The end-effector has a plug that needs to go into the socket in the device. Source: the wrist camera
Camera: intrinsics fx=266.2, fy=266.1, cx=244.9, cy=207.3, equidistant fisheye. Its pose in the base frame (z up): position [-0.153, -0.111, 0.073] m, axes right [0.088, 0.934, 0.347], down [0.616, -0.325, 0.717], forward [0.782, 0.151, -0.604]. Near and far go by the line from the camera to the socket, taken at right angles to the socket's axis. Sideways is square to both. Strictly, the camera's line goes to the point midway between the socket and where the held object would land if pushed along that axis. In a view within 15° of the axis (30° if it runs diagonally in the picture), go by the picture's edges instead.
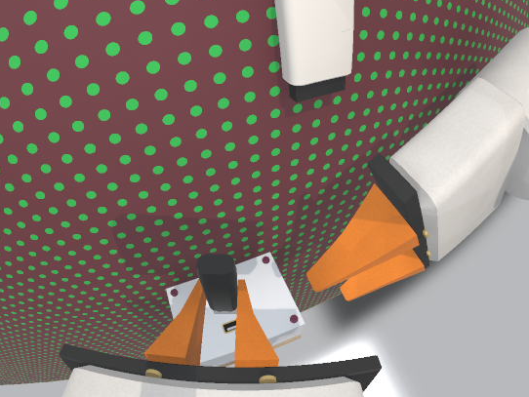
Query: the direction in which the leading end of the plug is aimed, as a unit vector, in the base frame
[1.00, -0.09, -0.01]
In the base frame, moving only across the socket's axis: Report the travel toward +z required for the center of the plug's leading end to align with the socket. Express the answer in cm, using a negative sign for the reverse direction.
0.1
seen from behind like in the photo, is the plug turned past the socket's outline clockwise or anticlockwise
clockwise
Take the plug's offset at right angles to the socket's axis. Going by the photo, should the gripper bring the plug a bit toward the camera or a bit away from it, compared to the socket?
A bit toward the camera, 1 mm.
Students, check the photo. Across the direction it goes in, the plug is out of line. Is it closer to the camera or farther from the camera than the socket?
Farther
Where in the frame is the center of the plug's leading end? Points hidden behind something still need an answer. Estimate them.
(225, 310)
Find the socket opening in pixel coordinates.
(233, 325)
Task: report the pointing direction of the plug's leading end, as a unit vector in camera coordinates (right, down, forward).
[0.00, 0.64, 0.77]
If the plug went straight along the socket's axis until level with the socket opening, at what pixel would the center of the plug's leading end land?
(233, 323)
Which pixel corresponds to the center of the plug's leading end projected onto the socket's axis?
(226, 312)
